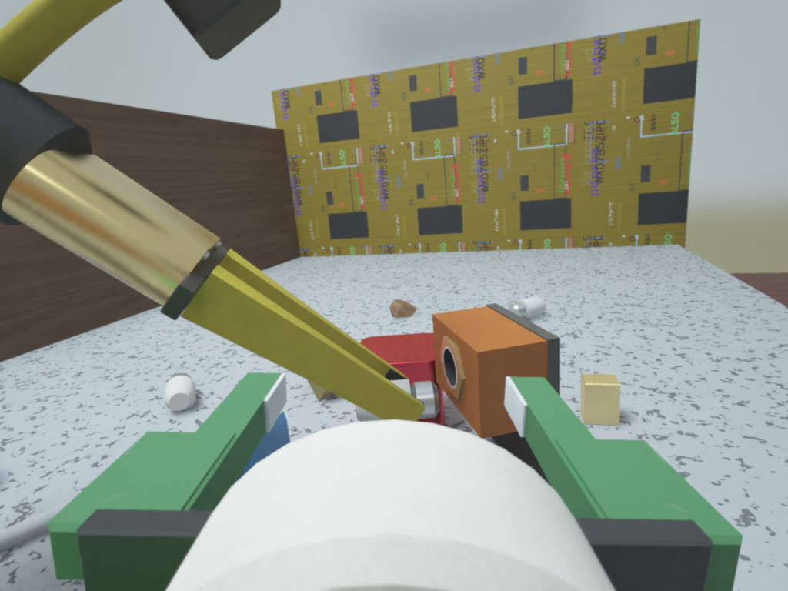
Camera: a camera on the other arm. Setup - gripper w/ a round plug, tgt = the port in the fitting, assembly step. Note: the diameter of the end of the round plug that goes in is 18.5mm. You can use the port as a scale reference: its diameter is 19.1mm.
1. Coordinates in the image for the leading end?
x=437, y=398
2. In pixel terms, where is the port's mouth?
x=449, y=367
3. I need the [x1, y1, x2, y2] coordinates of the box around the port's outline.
[443, 348, 456, 386]
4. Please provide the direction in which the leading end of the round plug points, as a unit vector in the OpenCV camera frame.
[1.00, -0.09, 0.03]
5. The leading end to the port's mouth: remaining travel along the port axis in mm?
7.4 mm
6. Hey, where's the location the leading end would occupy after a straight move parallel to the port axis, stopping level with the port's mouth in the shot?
x=451, y=395
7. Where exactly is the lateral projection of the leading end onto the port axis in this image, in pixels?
x=436, y=369
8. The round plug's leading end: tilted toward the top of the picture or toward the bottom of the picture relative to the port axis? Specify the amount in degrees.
down, 5°
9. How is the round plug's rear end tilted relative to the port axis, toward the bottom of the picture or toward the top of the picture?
up
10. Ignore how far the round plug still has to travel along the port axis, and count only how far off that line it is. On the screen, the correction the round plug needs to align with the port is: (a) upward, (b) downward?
(a) upward
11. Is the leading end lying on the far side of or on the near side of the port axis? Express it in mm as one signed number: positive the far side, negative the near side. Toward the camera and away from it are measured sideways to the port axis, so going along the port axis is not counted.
7.2
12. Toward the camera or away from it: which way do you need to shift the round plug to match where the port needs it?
Toward
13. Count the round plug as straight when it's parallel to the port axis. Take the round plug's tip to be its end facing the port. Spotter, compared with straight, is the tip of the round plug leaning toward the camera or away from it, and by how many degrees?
Toward the camera, 9°
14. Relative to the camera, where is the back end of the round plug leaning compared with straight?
Away from the camera
